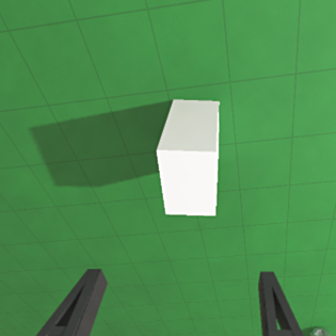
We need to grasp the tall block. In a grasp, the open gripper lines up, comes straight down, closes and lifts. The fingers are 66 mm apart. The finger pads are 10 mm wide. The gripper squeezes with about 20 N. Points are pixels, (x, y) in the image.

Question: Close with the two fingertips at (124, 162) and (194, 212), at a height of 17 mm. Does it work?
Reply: No
